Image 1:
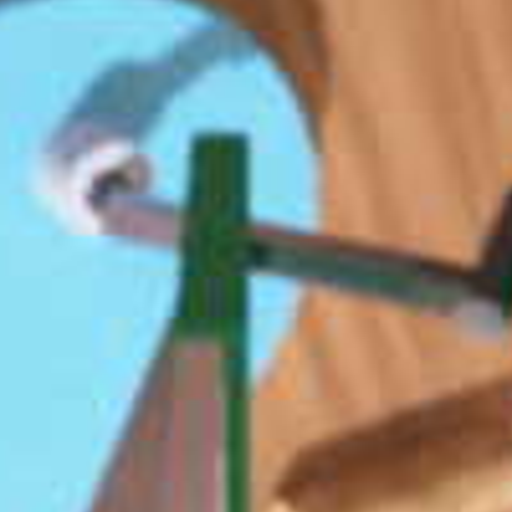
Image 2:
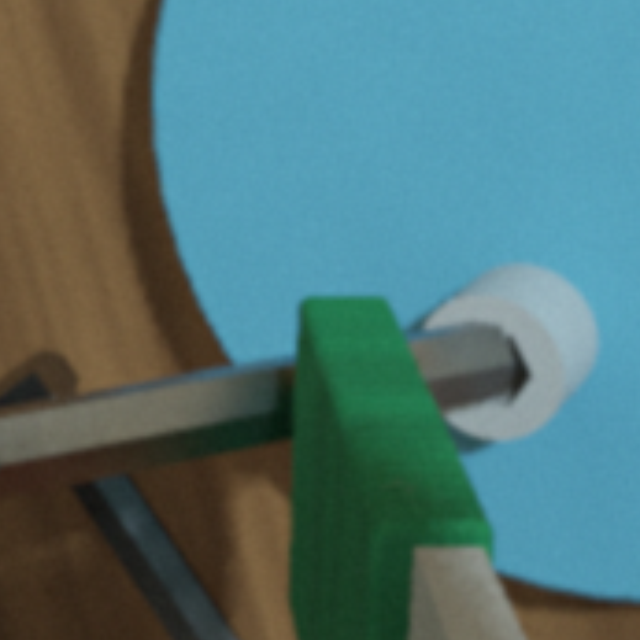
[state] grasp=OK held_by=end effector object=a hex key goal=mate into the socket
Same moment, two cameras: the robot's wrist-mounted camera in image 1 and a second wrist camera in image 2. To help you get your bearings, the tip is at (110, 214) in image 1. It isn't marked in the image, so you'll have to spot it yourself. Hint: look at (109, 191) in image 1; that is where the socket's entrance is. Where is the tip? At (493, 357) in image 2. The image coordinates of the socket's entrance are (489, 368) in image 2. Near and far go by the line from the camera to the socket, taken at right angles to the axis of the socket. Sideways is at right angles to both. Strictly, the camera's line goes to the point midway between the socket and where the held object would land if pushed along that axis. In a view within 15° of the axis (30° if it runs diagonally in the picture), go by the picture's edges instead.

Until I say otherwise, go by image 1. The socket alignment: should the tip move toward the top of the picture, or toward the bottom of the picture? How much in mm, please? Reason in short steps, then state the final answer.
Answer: Tip at (110, 214), socket at (109, 191)
Gap along the axis ≈ 1.9 mm
Pushed straight in, it lands at (102, 207)
Its miss has a component of 15.9 px toward the bottom of the picture
Scale that way ≈ 8.98 px/mm
Offset = 15.9 / 8.98 = 1.8 mm
So: up, 1.8 mm

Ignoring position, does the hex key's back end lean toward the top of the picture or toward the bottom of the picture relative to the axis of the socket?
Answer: up

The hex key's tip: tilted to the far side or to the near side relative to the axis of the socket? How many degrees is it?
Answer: near side, 22°

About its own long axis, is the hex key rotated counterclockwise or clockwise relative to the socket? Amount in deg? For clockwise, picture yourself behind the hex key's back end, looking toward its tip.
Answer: counterclockwise, 13°

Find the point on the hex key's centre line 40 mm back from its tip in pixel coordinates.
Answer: (453, 291)

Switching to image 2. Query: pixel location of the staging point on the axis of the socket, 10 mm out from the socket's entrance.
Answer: (441, 413)

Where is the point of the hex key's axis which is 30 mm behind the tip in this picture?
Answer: (129, 428)

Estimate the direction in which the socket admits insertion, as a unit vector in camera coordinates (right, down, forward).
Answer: [0.52, -0.26, 0.82]

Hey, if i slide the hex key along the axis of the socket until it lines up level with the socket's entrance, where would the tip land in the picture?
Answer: (502, 349)
